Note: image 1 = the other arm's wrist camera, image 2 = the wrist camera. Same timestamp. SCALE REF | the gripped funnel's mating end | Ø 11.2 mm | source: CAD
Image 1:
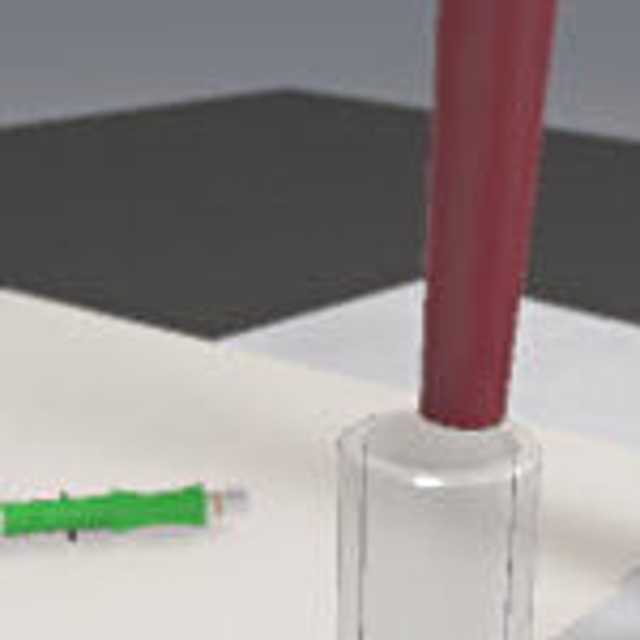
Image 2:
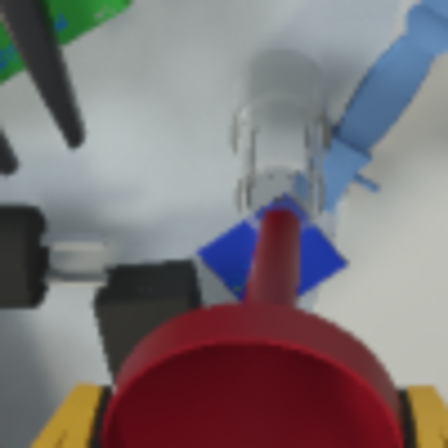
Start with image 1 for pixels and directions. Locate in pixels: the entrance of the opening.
(439, 441)
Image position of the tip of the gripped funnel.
(462, 413)
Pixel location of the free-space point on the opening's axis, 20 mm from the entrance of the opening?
(446, 242)
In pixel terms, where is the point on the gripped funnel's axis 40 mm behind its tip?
(496, 14)
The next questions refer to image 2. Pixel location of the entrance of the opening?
(280, 197)
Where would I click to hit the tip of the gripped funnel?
(280, 225)
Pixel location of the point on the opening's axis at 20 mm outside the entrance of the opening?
(279, 241)
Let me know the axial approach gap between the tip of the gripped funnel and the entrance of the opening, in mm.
1 mm
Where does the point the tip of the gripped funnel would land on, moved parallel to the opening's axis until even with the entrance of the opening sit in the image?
(280, 224)
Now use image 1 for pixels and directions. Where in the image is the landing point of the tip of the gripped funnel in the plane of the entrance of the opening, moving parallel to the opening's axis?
(462, 419)
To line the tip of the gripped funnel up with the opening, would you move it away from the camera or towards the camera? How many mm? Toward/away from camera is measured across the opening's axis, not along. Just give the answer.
Towards, 6 mm
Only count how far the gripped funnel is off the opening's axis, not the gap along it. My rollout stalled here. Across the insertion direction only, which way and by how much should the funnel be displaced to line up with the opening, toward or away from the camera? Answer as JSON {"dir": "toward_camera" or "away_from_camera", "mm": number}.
{"dir": "toward_camera", "mm": 6}
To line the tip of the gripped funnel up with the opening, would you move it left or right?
Left
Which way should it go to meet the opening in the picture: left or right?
Left
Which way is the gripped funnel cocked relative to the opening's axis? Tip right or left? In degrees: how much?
Left, 2°
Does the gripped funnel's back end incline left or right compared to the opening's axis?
Right
